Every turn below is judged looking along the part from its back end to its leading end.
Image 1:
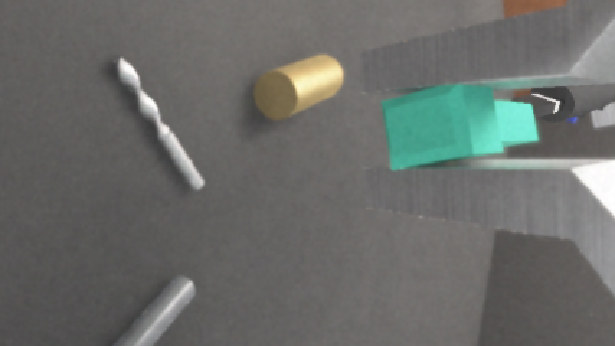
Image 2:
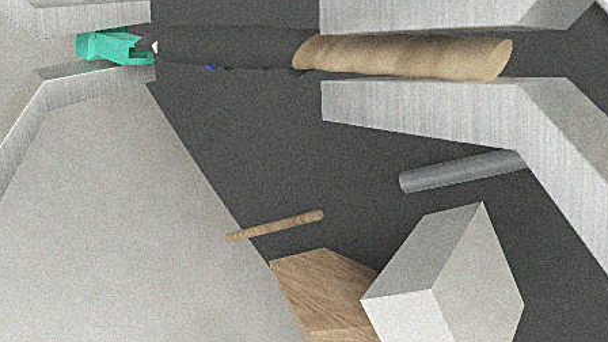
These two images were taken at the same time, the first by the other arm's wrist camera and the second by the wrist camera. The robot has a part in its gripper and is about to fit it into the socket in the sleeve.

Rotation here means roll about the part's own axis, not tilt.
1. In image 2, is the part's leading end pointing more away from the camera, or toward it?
Away
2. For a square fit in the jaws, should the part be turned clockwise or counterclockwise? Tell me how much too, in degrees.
30° clockwise
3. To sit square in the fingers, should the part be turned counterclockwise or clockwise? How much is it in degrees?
30° clockwise
